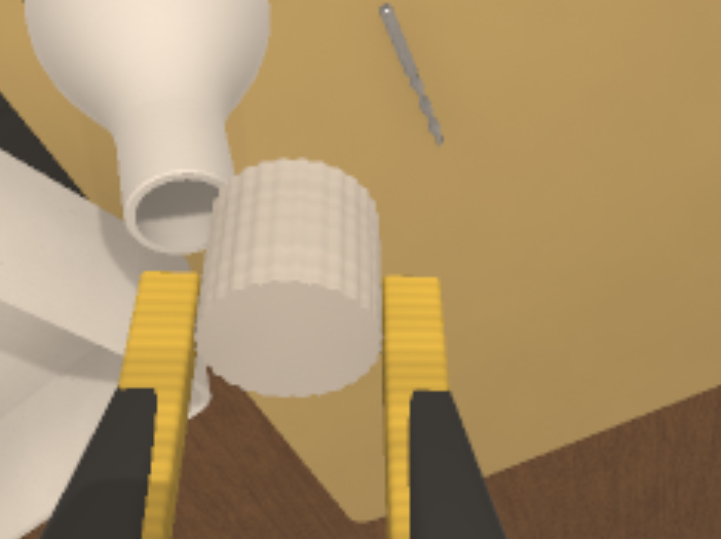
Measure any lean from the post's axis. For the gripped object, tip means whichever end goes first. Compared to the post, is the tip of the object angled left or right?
Right.
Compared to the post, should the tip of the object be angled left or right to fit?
Left.
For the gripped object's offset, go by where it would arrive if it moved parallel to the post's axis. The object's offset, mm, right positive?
15.9 mm
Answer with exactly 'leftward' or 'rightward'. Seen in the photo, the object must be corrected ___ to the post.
leftward
